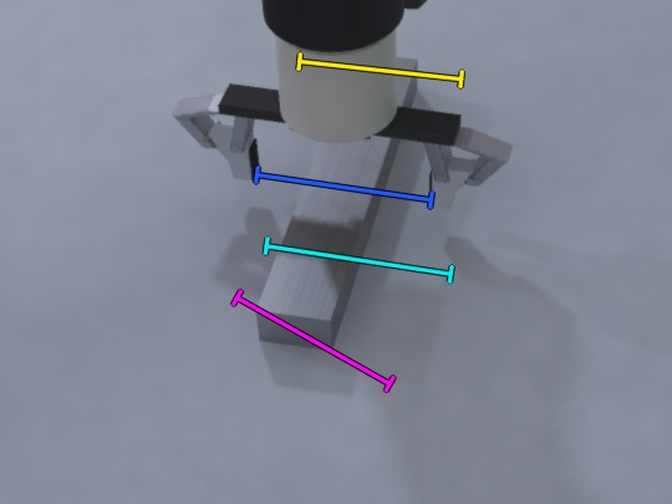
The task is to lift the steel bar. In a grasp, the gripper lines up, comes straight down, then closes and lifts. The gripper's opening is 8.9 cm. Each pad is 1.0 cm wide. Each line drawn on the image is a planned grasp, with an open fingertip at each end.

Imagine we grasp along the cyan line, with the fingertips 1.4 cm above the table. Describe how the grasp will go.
It swings in the fingers, since they grip too far from its center of mass.
